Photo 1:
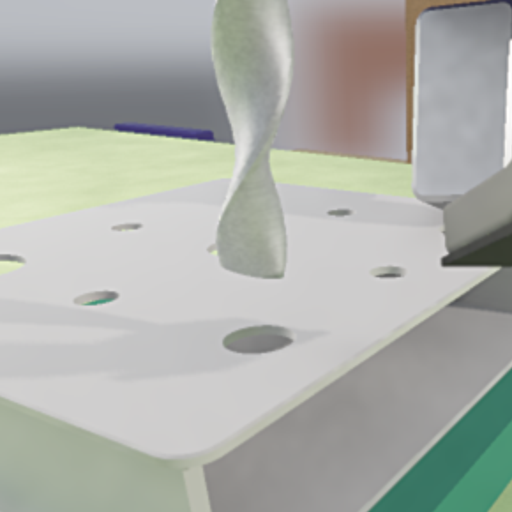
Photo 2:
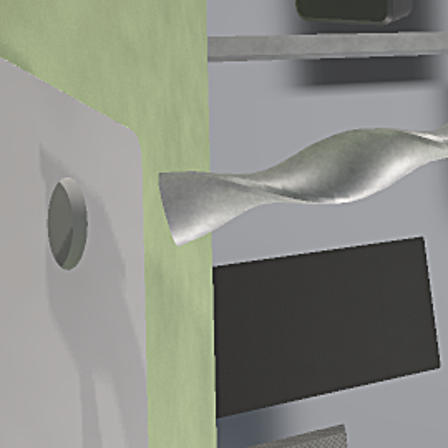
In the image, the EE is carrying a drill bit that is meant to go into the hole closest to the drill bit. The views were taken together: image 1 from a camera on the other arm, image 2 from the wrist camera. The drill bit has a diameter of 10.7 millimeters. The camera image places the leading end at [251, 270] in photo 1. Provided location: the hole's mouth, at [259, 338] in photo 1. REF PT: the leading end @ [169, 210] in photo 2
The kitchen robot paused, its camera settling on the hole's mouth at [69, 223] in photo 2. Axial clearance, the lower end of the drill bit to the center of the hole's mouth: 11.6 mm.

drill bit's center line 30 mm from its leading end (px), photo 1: [253, 54]
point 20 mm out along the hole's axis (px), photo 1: [243, 215]
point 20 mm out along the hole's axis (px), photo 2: [235, 204]
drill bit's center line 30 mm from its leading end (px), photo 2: [382, 157]
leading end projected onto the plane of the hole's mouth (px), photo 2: [69, 221]
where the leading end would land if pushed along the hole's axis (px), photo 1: [260, 339]

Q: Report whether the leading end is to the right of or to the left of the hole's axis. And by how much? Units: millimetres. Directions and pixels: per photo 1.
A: right, 0.2 mm

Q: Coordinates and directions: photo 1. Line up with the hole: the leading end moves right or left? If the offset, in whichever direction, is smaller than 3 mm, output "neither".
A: neither

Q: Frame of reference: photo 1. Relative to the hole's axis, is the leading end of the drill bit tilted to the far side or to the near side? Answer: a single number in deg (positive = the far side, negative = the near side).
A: 5

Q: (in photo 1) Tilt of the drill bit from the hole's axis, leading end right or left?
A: left
